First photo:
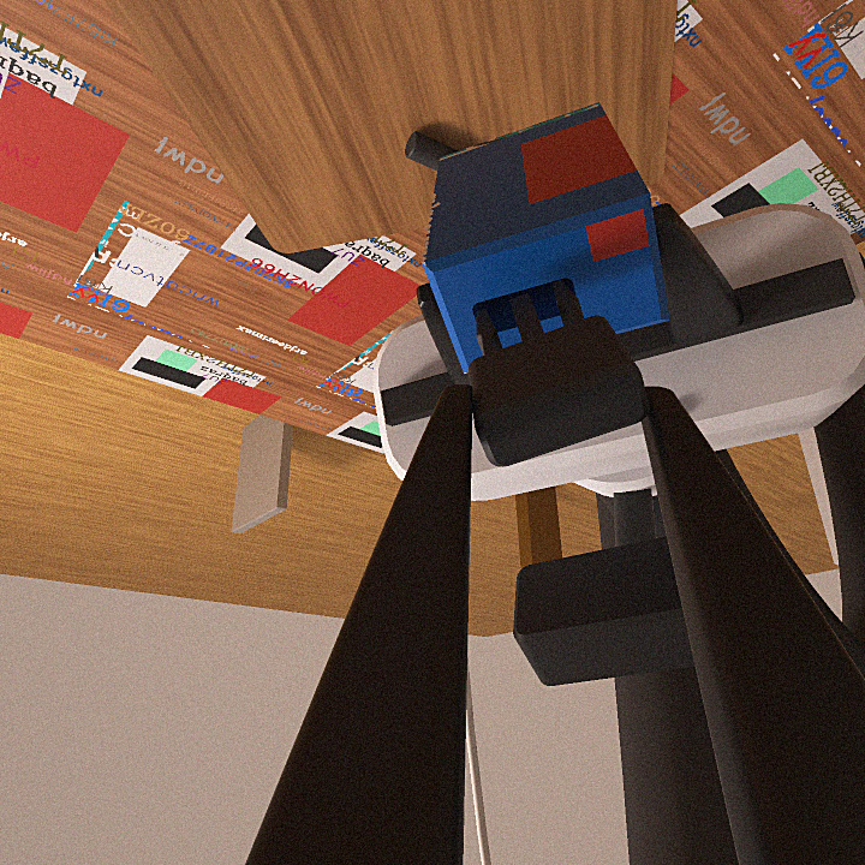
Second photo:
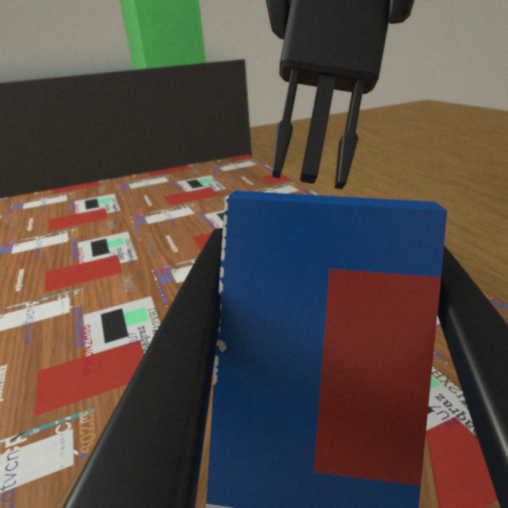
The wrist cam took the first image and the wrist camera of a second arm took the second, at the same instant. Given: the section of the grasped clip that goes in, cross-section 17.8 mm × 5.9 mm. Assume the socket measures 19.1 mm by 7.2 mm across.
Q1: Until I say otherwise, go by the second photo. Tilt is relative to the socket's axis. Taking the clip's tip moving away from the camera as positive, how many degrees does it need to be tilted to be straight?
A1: 7.4°

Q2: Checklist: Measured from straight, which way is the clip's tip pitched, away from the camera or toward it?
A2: The tip is pitched 7.4° toward the camera.

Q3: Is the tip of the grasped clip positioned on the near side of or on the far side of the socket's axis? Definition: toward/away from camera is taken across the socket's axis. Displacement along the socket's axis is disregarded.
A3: Far side

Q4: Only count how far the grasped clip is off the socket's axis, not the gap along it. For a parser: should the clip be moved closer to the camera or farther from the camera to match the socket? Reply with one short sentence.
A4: It should be moved closer to the camera.

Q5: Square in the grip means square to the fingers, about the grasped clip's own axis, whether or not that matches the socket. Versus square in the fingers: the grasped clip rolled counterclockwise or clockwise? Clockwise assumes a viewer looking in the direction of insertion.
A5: Counterclockwise

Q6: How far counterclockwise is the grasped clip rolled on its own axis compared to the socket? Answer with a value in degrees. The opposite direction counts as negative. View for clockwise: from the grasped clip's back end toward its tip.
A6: 2.6

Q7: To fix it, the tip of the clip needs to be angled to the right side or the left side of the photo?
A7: It needs to be angled to the right side.

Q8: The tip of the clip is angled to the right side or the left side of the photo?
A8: It is angled to the left side.

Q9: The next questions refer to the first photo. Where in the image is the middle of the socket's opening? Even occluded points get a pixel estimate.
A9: (524, 307)

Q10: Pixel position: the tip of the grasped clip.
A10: (523, 310)

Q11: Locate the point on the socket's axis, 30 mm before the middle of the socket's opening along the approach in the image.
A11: (534, 400)

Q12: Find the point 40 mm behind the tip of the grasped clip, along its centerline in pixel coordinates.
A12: (560, 413)

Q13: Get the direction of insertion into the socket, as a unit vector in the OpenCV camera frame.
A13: [0.06, -0.62, 0.78]

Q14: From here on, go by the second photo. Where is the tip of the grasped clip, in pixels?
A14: (308, 180)

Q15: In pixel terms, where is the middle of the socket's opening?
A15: (306, 198)

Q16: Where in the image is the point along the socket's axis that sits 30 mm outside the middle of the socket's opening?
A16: (317, 56)

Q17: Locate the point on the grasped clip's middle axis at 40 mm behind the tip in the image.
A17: (340, 7)

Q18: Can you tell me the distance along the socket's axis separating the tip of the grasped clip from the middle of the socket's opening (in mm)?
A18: 4 mm

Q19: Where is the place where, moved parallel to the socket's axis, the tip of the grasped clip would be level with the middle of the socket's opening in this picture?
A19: (306, 199)

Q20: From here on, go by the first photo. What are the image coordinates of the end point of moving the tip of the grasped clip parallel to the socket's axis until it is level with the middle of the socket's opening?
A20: (522, 299)

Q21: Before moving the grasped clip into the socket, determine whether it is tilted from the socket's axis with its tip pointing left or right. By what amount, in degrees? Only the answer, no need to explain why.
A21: Left, 4.9 degrees

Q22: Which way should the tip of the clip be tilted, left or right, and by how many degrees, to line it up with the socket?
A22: Right, 4.9 degrees
